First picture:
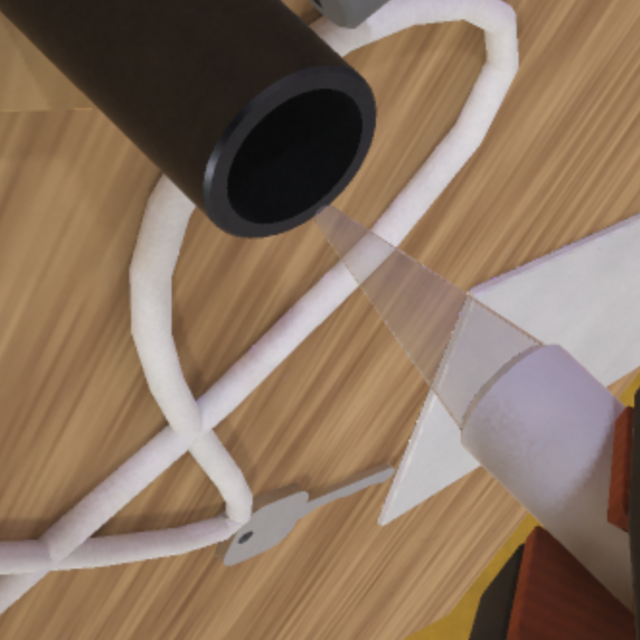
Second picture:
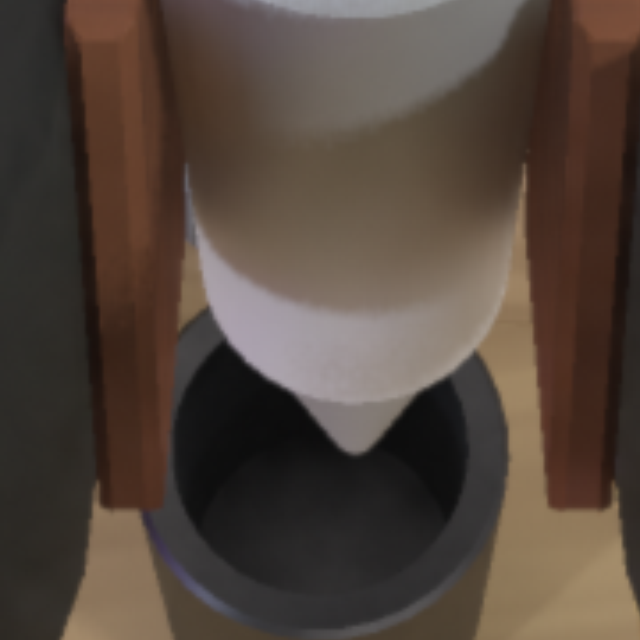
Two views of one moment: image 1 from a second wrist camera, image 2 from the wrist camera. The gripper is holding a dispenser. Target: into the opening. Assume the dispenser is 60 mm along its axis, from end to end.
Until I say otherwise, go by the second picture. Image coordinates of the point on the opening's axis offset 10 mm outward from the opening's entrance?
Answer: [318, 384]

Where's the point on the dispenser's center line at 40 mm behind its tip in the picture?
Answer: [355, 95]

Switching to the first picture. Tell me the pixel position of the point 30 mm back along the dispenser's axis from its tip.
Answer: [558, 440]

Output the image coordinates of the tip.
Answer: [323, 214]

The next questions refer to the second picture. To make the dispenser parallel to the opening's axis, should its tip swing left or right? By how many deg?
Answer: 0 degrees

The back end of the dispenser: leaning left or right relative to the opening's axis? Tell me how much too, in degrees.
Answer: 0 degrees

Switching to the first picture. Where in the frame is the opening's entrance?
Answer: [297, 158]

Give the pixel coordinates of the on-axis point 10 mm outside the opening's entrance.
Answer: [372, 231]

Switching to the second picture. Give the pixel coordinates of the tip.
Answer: [355, 431]

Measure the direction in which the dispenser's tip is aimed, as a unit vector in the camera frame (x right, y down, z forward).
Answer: [0.00, 0.47, 0.88]

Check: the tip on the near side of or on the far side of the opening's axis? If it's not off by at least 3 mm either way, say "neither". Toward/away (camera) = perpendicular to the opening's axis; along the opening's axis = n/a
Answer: neither

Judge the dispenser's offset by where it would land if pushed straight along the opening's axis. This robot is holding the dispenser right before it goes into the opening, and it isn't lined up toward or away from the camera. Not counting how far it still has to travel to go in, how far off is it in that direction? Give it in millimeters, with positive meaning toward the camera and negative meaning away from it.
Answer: +1 mm

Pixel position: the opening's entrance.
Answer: [320, 445]

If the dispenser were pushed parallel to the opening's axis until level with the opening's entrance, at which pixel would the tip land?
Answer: [355, 463]

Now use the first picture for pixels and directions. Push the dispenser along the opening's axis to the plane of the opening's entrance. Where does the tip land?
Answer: [282, 174]

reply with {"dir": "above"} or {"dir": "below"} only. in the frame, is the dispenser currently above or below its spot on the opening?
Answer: {"dir": "below"}

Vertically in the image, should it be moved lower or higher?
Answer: Higher
